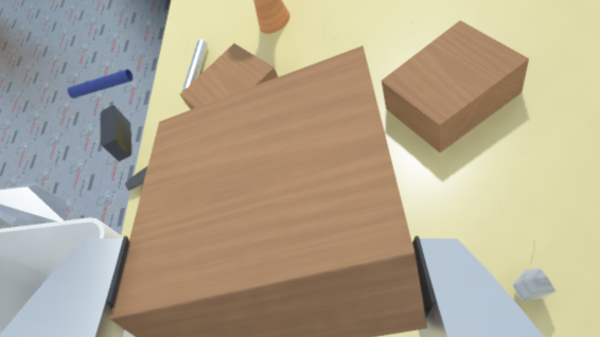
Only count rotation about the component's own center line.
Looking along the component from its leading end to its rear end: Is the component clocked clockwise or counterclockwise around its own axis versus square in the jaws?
Clockwise
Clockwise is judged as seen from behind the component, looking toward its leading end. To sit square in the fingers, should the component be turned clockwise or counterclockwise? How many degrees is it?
21° clockwise
